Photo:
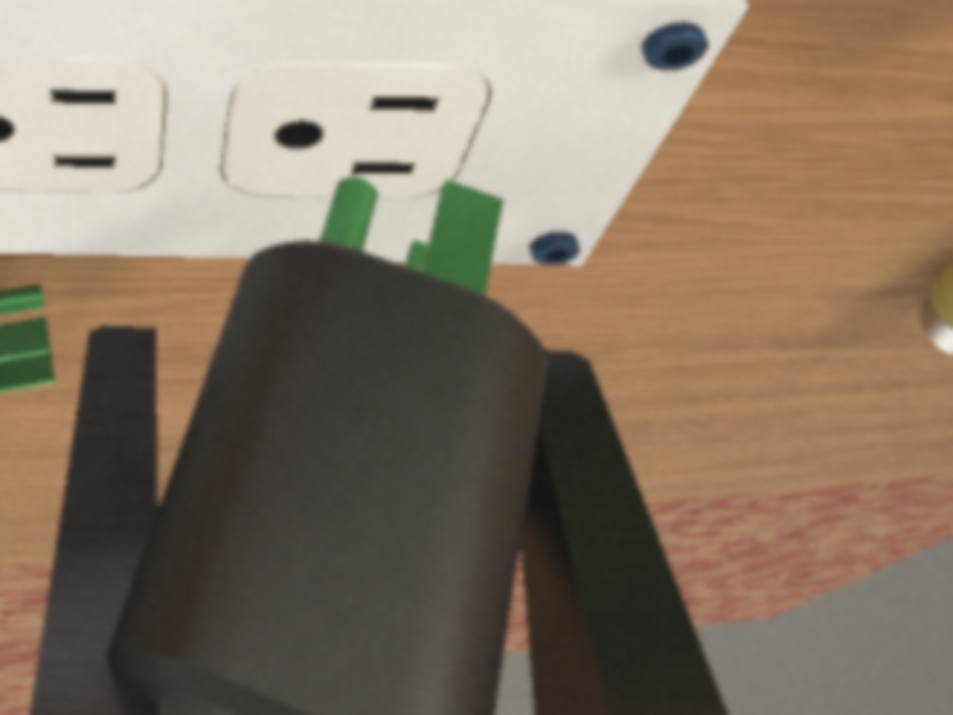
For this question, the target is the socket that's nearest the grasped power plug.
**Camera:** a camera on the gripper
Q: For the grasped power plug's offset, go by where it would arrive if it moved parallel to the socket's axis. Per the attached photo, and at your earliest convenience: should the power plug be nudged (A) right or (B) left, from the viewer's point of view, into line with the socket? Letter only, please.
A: B

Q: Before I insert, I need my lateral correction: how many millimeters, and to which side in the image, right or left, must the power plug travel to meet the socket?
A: 5.4 mm, left

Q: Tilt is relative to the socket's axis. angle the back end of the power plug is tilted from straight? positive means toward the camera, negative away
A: +6°

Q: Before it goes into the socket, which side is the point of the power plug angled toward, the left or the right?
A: It's angled toward the right.

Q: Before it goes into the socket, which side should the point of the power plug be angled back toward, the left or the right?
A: It should be angled back toward the left.

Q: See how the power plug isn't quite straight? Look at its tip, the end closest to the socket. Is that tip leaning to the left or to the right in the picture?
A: Right

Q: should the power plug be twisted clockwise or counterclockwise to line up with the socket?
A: counterclockwise
